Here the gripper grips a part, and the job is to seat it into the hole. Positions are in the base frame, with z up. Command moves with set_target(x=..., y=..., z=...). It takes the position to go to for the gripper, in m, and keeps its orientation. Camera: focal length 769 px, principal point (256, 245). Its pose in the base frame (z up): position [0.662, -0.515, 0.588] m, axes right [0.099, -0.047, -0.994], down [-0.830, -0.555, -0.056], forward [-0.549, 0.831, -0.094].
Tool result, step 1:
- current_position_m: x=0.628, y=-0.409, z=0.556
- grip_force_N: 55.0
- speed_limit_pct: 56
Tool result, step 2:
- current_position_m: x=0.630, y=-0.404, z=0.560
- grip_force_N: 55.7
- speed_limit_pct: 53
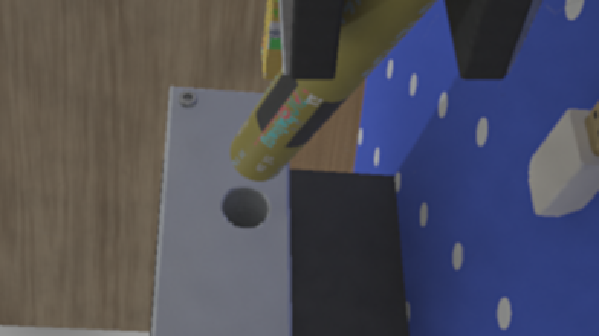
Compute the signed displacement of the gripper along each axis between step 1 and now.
x=0.002, y=0.005, z=0.004
